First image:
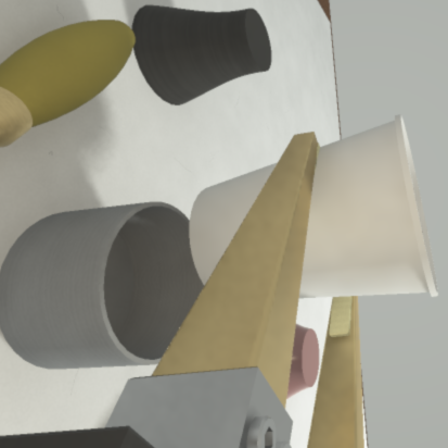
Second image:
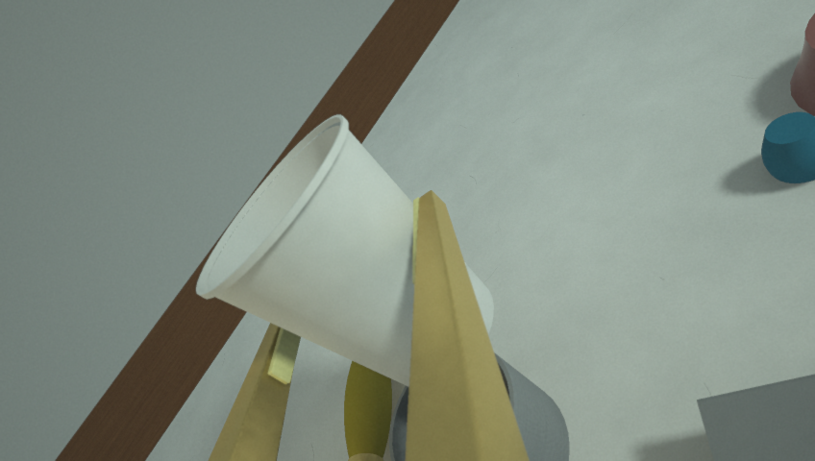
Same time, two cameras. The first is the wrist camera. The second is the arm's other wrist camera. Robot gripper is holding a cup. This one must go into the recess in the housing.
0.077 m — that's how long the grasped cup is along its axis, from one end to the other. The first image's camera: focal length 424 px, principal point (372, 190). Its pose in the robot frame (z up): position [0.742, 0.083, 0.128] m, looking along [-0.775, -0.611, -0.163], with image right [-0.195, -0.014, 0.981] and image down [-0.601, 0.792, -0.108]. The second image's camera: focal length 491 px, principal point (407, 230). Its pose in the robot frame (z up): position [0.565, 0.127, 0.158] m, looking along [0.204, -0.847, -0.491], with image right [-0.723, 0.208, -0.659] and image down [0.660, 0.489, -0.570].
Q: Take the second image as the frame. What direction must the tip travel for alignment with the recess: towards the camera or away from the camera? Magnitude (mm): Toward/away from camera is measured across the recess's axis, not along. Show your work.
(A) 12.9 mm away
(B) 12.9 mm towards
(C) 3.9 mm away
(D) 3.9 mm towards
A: The second image: tip at (444, 332), recess at (446, 414)
The first image: tip at (223, 243), recess at (162, 279)
Let g be the gap along the axis, d the offset away from the second image's camera, and s the offset downward in the second image
s ≈ -22.4 mm
In the second image it looks 14.1 mm out along the axis: 0.71 g + 0.7 d + 0.06 s = 14.1
In the first image it looks -12.0 mm across the axis (down is positive): -1.0 d - 0.04 s = -12.0
Solving: g = 9.0 mm, d = 12.9 mm
So: B

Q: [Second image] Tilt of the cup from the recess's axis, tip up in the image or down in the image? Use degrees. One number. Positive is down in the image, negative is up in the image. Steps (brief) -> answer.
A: Tip at (444, 332)
50 mm back along its center line: (337, 252)
If it were straight, that would be at (342, 255)
The difference has a component of 1.4 px up in the image
At about 3.25 px/mm, that's 1.4 / 3.25 = 0.4 mm
Its back end leans asin(0.4 / 50) = 0° that way
So: 0

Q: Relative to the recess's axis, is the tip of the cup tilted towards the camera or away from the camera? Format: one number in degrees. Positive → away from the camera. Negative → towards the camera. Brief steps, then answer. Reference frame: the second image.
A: If it were straight, the cup would be seen about 50° from end-on
It's seen about 56° from end-on
Its back end leans 56 - 50 = 6° away from the camera, so its tip points towards the camera
So: -6

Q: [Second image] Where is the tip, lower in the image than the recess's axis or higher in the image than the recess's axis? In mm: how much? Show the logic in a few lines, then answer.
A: Tip at (444, 332), recess at (446, 414)
Gap along the axis ≈ 9.1 mm
Pushed straight in, it lands at (459, 344)
Its miss has a component of 65.6 px up in the image
Scale that way ≈ 2.93 px/mm
Offset = 65.6 / 2.93 = 22.4 mm
So: higher, 22.4 mm

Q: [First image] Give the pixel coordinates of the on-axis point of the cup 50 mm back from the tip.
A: (348, 218)

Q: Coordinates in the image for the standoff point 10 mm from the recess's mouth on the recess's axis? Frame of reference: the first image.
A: (190, 277)

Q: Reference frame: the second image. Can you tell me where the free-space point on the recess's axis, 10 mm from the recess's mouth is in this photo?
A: (427, 403)

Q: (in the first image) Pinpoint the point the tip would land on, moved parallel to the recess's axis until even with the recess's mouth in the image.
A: (201, 245)
